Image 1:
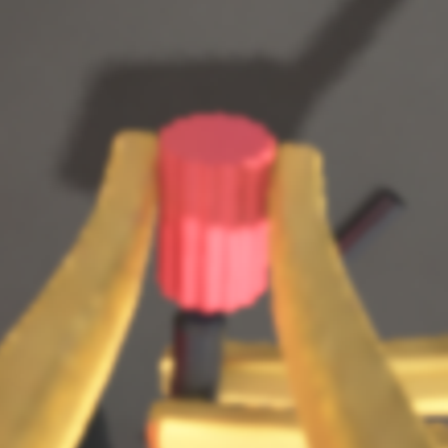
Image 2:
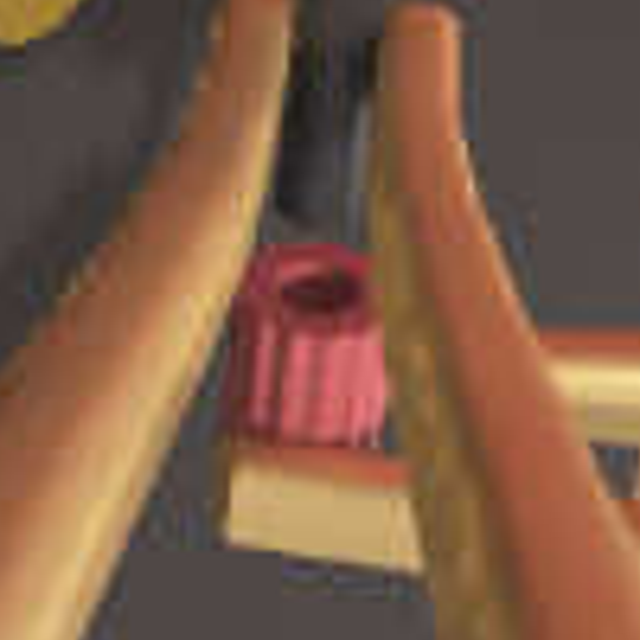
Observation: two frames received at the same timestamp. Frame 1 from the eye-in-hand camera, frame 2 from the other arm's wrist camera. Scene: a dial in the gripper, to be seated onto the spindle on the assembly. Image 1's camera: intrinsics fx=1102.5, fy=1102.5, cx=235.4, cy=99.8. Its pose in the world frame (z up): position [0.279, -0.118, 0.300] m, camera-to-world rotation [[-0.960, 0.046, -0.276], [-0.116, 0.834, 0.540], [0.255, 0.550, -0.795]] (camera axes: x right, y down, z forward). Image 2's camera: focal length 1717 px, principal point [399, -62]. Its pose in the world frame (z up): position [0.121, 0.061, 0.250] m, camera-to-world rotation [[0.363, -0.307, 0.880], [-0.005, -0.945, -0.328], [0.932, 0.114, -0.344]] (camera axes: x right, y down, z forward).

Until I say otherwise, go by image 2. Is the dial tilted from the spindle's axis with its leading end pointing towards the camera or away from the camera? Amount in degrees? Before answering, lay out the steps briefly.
Leading end at [317, 288]
10 mm back along its center line: [306, 379]
If it were straight, that would be at [306, 382]
The difference has a component of 2.8 px away from the camera
At about 6.84 px/mm, that's 2.8 / 6.84 = 0.4 mm
Its tail end leans asin(0.4 / 10) = 2° that way, so its leading end points towards the camera
=> 2° towards
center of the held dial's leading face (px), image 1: [211, 278]
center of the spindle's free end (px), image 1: [200, 313]
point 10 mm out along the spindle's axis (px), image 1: [205, 252]
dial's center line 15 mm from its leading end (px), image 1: [214, 181]
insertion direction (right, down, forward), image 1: [-0.08, 0.90, 0.43]
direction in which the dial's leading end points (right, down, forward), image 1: [-0.04, 0.90, 0.43]
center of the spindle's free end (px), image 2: [314, 215]
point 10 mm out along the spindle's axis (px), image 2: [302, 311]
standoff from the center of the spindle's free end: 6.6 mm
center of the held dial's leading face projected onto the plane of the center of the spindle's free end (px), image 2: [326, 223]
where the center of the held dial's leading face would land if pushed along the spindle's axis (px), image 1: [208, 318]
